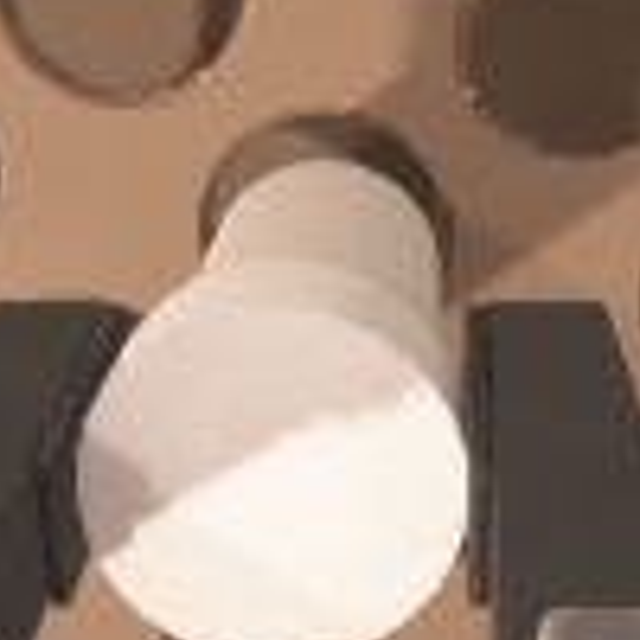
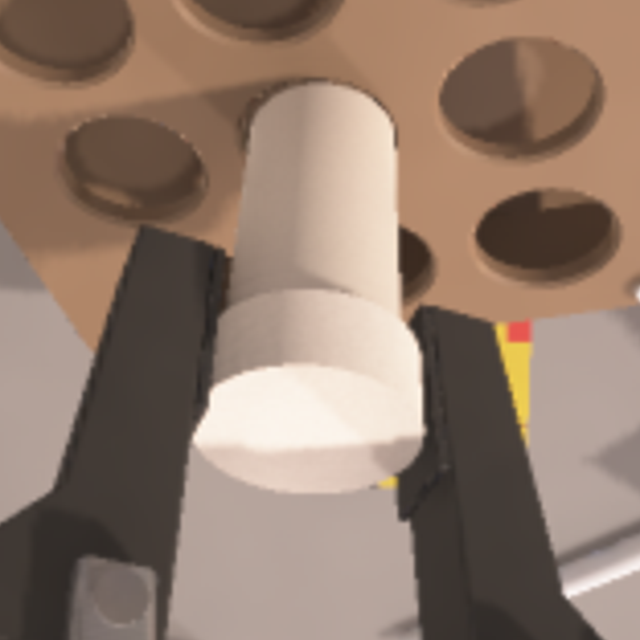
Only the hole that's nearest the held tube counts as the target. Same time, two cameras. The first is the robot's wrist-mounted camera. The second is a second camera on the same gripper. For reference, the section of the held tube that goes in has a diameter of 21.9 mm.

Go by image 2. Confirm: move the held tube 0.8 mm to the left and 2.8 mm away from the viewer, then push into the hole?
Yes. It's already straight, so go ahead.
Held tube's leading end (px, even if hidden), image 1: (327, 267)
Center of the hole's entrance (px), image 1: (326, 233)
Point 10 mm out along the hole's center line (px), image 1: (318, 263)
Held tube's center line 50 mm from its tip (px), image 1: (274, 485)
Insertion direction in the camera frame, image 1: [0.00, -0.33, 0.95]
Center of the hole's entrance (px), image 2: (316, 141)
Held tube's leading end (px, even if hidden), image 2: (322, 135)
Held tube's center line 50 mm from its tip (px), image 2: (307, 427)
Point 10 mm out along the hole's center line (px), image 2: (314, 186)
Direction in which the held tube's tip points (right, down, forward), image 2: [0.04, -0.63, 0.77]
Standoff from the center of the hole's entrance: 1.7 mm
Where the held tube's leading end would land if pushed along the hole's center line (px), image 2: (322, 127)
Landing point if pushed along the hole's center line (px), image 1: (328, 262)
